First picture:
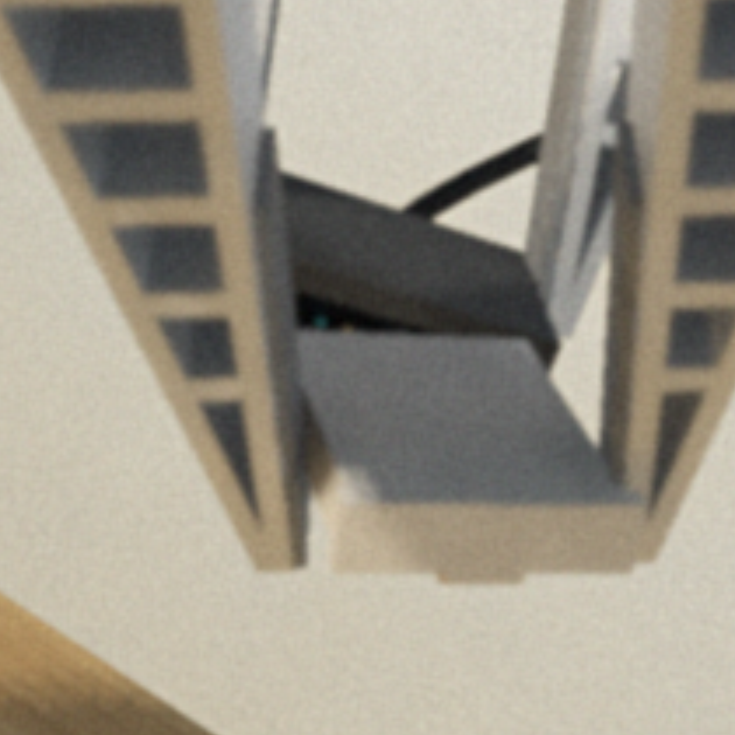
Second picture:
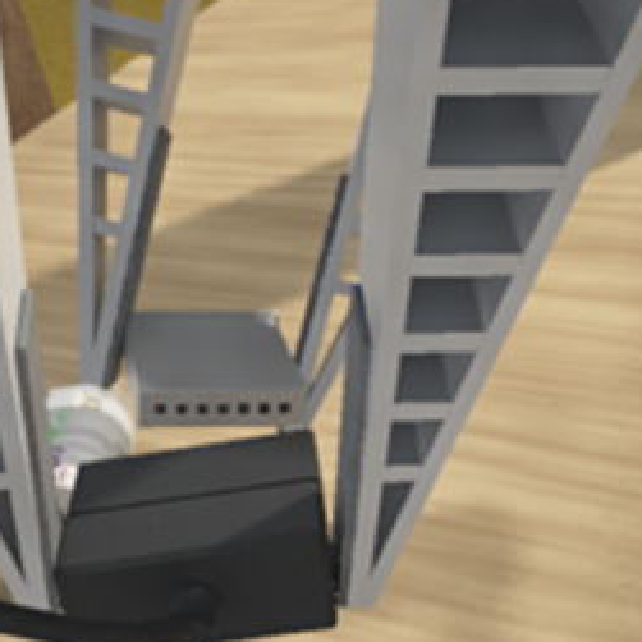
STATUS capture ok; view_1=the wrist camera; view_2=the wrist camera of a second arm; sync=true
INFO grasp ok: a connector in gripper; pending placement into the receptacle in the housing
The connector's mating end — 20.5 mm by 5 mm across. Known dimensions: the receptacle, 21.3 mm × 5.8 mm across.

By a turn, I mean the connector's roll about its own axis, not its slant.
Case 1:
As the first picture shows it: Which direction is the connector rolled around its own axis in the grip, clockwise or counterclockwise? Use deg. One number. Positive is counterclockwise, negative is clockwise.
-10

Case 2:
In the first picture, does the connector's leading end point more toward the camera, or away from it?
away

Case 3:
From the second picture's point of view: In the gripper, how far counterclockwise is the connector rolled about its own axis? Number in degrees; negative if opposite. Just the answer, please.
+10

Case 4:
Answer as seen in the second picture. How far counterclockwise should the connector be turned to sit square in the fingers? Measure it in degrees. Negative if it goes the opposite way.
-10
